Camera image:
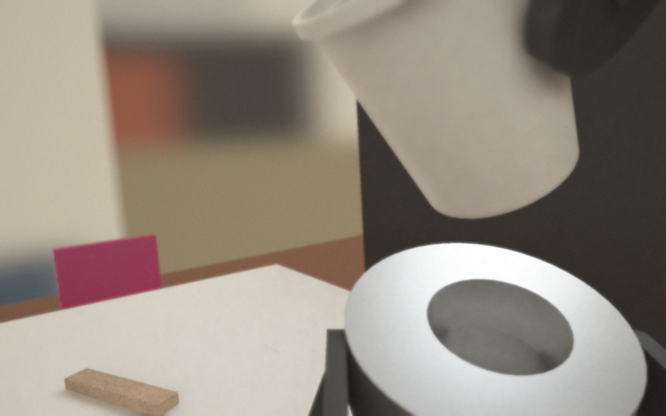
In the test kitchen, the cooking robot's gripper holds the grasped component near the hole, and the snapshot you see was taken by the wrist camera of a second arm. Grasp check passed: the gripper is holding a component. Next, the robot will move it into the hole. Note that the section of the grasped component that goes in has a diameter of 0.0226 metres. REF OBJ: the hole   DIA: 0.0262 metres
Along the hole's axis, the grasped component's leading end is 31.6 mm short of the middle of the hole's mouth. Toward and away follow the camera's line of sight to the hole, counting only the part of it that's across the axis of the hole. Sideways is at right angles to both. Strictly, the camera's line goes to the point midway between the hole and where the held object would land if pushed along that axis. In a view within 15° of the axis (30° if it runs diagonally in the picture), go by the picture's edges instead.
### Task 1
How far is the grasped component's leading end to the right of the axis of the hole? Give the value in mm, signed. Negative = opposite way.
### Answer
-4.5

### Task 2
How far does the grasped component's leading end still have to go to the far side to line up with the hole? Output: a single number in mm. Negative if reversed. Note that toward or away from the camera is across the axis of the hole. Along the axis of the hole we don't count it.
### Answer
+3.3

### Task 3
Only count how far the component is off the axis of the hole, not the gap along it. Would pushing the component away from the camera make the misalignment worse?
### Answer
No

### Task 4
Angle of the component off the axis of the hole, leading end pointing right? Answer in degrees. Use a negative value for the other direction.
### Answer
+25

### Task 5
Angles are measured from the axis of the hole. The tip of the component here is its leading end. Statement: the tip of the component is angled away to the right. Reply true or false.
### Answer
true

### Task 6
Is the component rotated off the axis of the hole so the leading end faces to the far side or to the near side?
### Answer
Far side

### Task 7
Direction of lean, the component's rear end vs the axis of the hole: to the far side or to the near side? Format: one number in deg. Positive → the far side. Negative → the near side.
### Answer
-13

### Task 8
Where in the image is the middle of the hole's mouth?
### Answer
[497, 320]

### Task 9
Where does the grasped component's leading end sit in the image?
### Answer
[497, 169]

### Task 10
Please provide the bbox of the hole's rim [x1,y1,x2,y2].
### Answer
[426, 278, 574, 375]

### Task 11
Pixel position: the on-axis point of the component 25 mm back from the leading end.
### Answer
[435, 15]

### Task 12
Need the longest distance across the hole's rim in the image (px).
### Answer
151 px

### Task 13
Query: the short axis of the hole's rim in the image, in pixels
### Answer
91 px

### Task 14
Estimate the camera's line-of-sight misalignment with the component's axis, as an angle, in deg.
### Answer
59°

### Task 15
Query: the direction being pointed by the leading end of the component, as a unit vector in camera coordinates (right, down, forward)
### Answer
[0.48, 0.76, 0.44]

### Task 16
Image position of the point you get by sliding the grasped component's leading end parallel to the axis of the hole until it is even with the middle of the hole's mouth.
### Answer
[470, 325]
